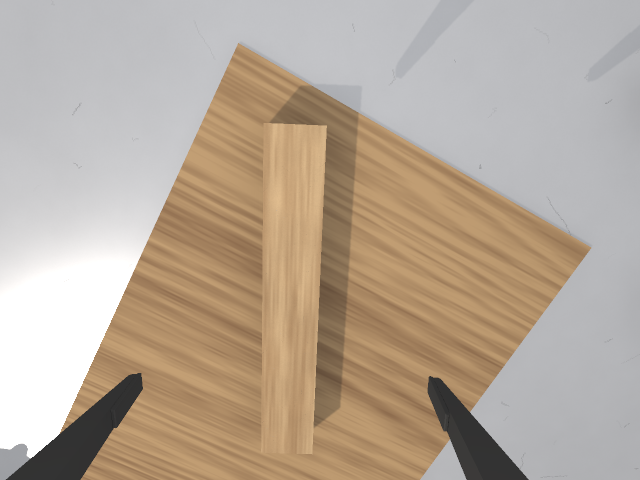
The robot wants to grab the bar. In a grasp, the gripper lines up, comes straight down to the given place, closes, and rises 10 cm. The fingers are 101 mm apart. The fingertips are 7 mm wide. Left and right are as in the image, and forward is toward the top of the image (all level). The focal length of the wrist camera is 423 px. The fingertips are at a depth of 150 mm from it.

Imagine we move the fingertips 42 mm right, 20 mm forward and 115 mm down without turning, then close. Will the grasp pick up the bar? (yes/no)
no

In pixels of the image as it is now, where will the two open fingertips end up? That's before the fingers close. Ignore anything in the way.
(284, 241) and (451, 244)
